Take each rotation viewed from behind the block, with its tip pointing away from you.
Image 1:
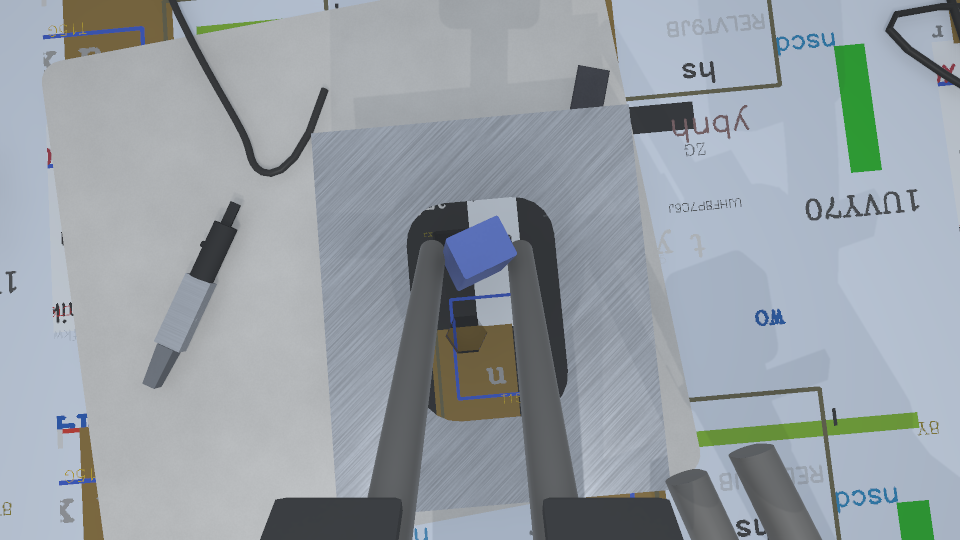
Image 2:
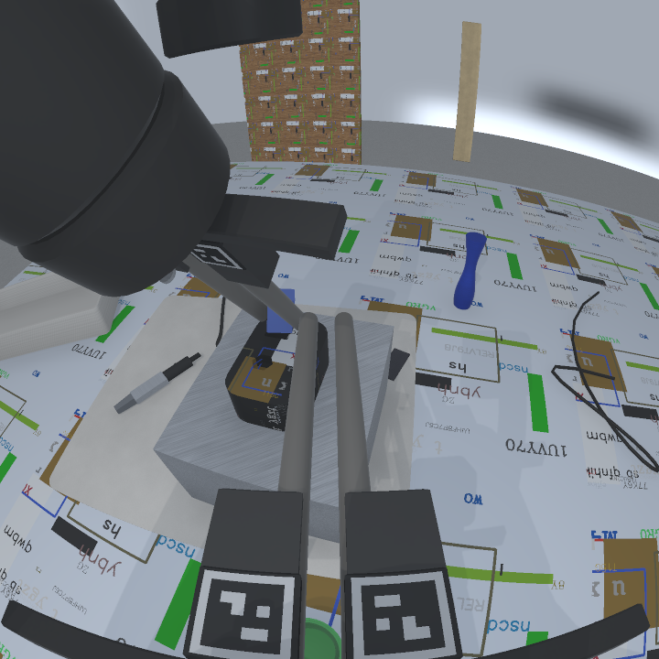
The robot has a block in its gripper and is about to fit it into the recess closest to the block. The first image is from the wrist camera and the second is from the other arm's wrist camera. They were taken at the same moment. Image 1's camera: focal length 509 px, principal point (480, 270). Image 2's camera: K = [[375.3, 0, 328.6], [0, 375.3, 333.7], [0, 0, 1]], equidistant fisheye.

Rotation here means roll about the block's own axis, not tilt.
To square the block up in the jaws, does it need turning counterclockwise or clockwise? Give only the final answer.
Clockwise
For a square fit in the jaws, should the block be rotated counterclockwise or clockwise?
Clockwise
